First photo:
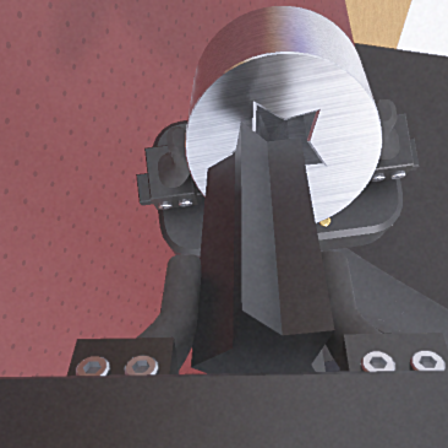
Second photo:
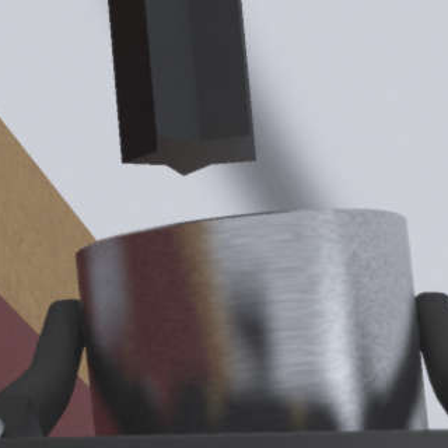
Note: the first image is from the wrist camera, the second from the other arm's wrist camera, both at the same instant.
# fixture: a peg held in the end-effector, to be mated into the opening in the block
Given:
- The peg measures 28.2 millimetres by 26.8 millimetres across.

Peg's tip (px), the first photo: (258, 166)
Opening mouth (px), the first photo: (280, 146)
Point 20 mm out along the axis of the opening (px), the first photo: (282, 181)
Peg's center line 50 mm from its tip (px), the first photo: (263, 271)
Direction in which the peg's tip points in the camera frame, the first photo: [-0.01, -0.64, 0.77]
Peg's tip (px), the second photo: (194, 155)
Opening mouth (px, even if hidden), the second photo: (237, 241)
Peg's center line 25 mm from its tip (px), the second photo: (183, 33)
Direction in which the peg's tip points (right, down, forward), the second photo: [0.09, 0.99, -0.04]
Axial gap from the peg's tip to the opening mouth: 19 mm
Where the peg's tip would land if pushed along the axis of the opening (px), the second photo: (204, 248)
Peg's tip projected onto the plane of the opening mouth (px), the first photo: (257, 135)
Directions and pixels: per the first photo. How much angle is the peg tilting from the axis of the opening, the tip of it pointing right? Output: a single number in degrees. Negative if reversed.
-1
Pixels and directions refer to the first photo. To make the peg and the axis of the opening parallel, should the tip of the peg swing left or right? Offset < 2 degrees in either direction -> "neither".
neither
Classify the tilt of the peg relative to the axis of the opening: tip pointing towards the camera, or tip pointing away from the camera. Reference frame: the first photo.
Away
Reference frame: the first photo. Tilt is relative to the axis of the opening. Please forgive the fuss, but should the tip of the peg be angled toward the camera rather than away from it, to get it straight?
Yes
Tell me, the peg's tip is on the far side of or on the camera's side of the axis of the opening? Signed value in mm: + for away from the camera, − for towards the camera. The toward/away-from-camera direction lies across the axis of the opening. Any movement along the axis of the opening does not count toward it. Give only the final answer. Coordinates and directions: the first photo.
-4
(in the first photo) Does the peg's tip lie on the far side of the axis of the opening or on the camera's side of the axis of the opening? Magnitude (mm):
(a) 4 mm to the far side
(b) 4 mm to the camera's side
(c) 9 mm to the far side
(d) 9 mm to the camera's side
b
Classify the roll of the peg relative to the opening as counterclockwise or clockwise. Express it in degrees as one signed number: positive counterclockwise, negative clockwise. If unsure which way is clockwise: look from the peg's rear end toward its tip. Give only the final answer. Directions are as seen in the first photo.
-10
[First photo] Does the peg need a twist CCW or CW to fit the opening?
It needs a 10° twist CCW.
